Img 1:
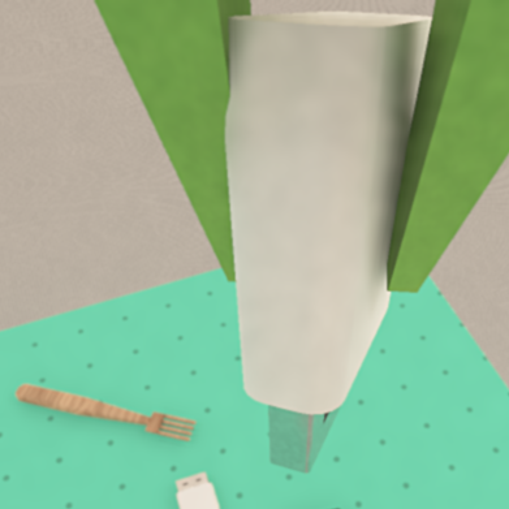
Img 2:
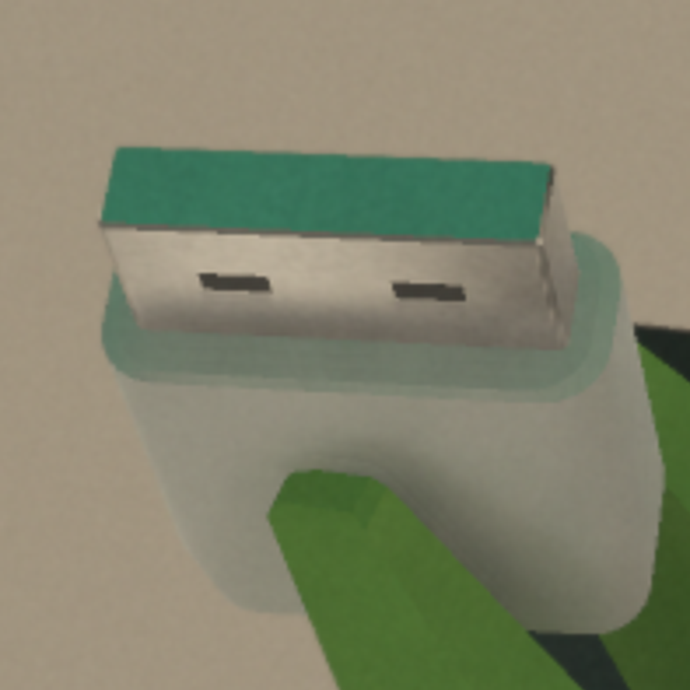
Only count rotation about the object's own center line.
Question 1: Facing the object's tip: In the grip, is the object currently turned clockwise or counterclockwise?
Counterclockwise
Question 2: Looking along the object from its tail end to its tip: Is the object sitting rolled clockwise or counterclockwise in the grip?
Clockwise
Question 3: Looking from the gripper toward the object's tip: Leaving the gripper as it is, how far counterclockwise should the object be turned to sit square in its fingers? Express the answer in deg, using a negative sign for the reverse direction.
+16
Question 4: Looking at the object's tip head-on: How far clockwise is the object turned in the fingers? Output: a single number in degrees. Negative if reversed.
-16
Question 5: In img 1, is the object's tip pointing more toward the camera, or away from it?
Away
